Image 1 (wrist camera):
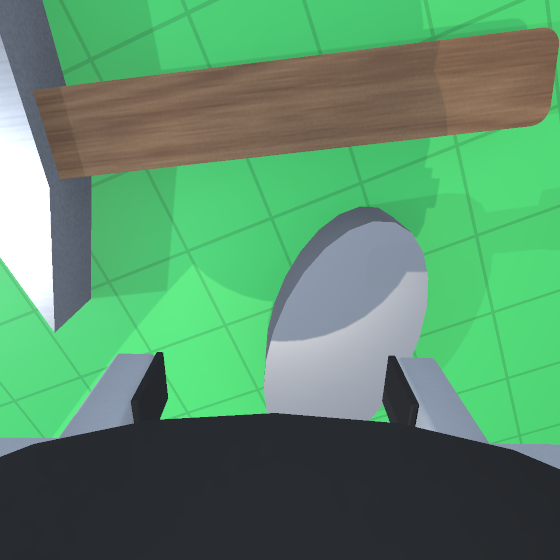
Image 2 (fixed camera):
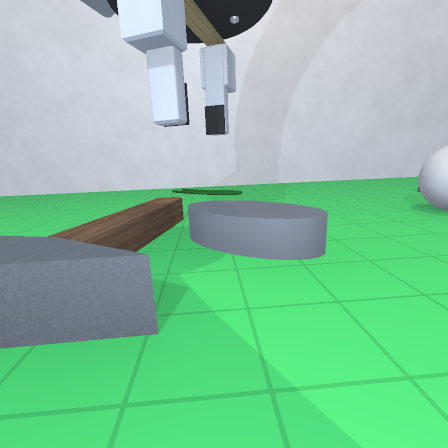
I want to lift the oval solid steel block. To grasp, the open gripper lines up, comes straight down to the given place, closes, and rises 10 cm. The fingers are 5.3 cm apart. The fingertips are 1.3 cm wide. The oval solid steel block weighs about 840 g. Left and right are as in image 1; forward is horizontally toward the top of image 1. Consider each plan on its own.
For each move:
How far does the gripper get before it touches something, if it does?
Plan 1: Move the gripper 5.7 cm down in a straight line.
About 5.1 cm
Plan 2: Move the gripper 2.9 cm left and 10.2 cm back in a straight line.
All the way
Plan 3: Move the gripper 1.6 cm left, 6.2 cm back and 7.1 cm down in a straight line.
About 6.7 cm
